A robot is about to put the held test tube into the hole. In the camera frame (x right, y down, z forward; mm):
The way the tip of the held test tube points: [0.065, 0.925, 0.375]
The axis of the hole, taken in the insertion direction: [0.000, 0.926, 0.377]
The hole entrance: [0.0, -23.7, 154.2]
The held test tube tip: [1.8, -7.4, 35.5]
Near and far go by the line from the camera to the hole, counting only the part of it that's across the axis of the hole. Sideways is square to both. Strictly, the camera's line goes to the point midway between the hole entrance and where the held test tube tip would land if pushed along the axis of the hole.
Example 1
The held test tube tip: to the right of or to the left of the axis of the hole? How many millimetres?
right, 2.9 mm

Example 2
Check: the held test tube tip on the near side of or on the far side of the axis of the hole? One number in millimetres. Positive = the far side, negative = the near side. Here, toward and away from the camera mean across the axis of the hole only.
-116.0

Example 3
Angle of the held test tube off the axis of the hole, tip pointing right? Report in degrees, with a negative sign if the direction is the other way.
4
